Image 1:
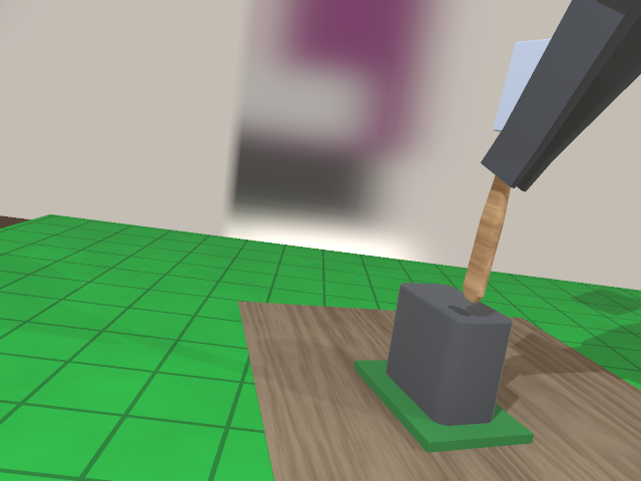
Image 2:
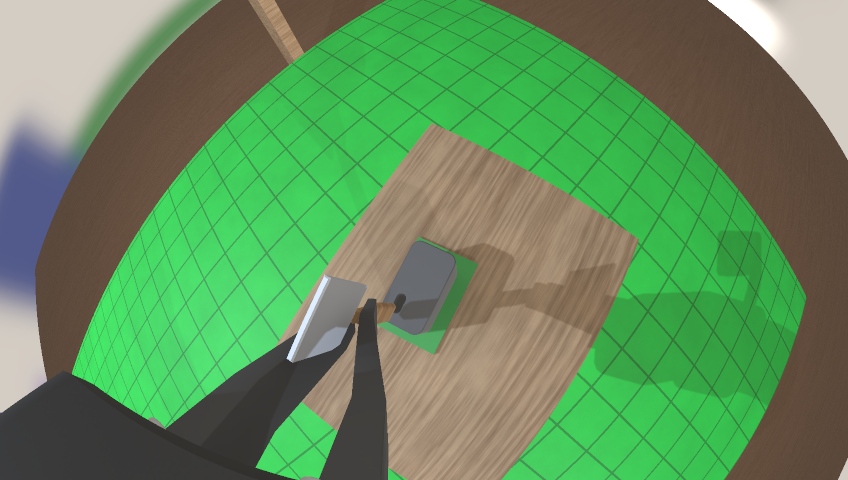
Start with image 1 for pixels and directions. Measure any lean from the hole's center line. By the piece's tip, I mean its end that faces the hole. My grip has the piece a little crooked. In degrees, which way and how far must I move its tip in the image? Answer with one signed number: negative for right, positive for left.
-3.8°

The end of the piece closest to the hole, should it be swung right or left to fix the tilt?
It should be swung right.

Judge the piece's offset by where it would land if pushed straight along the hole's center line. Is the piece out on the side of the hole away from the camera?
No

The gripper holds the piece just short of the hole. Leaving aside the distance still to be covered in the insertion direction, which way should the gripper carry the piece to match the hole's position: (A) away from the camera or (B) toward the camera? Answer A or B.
A

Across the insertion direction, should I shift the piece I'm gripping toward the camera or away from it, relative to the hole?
I should shift it away from the camera.

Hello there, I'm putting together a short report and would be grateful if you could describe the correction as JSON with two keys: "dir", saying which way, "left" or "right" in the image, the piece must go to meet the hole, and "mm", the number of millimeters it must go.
{"dir": "left", "mm": 4.2}

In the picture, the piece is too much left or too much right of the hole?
Too much right
